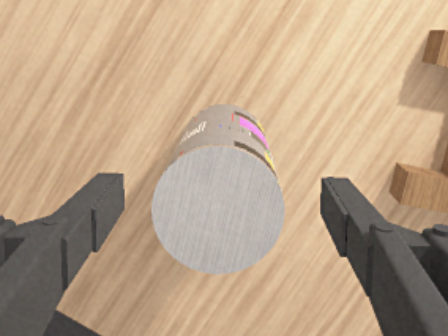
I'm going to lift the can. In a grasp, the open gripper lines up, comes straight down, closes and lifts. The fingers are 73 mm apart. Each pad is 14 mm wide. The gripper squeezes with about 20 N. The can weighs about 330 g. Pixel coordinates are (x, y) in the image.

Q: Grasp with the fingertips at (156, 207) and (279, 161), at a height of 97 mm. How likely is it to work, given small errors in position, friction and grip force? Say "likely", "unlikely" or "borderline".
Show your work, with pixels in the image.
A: Way in: clear.
The fingers overlap it by 25 mm from their tips.
Width at the pads: 65 mm
Once gripped, the pads press on it head-on.
Weight: about 330 g
Center of mass: (221, 171), 4 mm horizontally from the middle of where it's gripped
The pads can hold that.
Answer: likely
